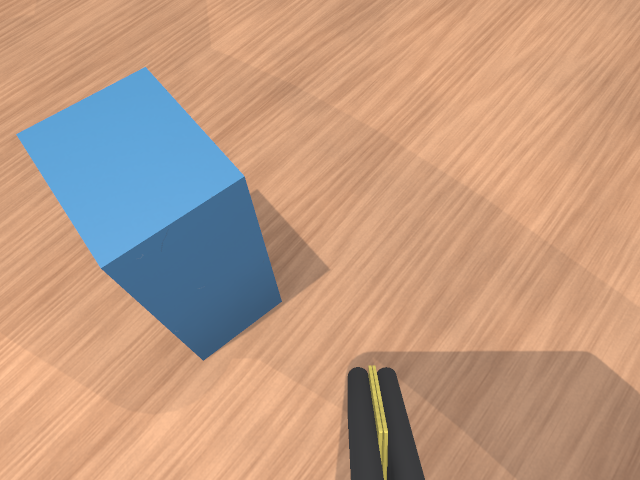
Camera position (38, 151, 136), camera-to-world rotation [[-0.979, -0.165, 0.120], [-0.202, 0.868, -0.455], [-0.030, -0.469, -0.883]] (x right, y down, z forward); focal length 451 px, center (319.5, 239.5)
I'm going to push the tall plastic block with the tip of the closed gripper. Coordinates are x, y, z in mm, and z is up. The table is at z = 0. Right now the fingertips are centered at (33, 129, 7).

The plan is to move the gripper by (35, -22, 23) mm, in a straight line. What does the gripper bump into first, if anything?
The tall plastic block

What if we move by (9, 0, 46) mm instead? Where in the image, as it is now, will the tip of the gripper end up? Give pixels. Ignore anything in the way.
(338, 341)

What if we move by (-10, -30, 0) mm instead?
(418, 299)
